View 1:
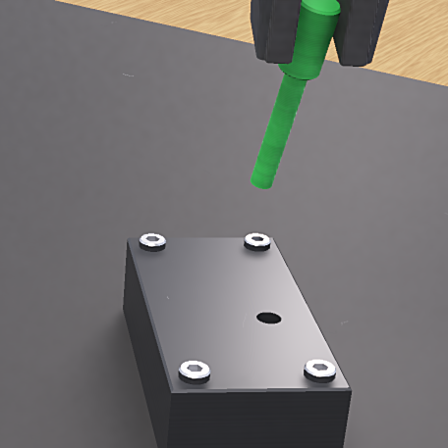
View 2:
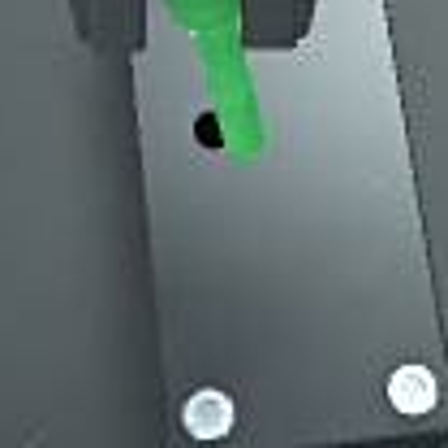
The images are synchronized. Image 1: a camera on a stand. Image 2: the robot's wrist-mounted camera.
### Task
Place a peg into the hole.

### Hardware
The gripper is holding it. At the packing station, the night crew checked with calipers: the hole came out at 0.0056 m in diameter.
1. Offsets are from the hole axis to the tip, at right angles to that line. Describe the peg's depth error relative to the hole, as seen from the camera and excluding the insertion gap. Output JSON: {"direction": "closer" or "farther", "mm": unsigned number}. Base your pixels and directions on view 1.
{"direction": "farther", "mm": 9.8}
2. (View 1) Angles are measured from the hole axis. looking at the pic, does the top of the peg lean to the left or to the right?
right
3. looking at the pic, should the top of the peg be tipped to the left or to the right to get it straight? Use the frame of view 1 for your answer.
left
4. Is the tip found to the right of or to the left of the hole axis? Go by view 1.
left
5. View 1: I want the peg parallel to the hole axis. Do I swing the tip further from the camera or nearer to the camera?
nearer
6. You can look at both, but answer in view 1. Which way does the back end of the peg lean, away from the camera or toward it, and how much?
Toward the camera, 11 degrees.
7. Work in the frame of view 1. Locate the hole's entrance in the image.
(269, 318)
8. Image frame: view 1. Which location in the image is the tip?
(261, 182)
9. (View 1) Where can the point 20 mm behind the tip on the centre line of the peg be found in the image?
(286, 105)
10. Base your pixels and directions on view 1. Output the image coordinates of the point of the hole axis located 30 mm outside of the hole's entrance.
(283, 194)
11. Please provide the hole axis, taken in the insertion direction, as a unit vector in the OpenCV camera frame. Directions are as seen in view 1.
[-0.04, 0.89, 0.46]
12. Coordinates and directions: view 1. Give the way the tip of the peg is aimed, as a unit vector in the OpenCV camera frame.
[-0.18, 0.76, 0.63]
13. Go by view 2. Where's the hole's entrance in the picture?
(213, 129)
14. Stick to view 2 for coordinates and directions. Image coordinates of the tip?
(244, 137)
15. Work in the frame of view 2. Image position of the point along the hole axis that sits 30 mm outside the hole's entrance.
(213, 50)
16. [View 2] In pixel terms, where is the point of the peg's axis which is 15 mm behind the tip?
(226, 69)
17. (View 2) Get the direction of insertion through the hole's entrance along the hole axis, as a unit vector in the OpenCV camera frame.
[0.01, 0.40, 0.91]
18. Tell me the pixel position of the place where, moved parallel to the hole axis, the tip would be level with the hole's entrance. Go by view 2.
(241, 203)
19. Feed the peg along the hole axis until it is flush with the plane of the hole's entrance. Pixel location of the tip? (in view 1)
(248, 295)
